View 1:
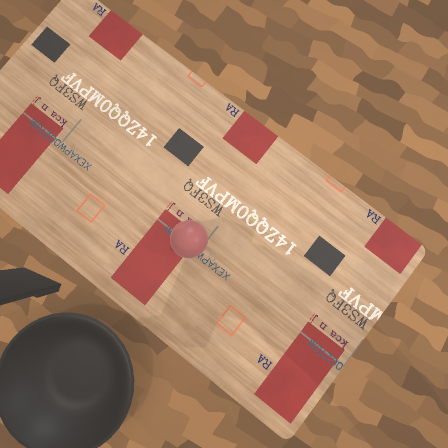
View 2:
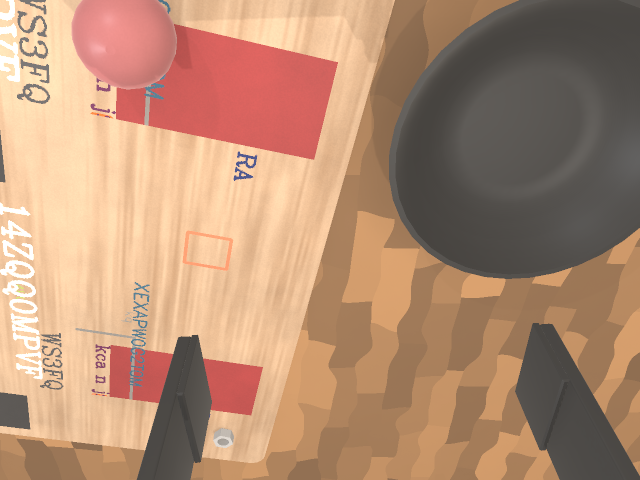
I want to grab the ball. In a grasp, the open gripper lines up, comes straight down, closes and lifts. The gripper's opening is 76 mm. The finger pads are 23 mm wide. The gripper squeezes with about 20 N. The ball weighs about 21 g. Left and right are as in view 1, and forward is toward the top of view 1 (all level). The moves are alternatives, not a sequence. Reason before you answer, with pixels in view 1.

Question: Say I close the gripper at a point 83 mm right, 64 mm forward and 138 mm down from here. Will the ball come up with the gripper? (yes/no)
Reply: Open fingertips: [179, 269] and [208, 203]
Their height above the table: 22 mm
Way in: clear.
The fingers overlap it by 18 mm from their tips.
Width at the pads: 40 mm
Once gripped, the pads press on it about 10° from head-on.
Weight: about 21 g
Center of mass: [189, 239], 4 mm horizontally from the middle of where it's gripped
The pads can hold that.
Answer: yes

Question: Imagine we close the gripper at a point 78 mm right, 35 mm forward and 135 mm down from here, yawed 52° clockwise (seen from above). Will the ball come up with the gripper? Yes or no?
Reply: Open fingertips: [153, 272] and [224, 254]
Their height above the table: 25 mm
Way in: clear.
The fingers overlap it by 10 mm from their tips.
They only catch its edge, so the first finger pushes it aside.
Answer: No
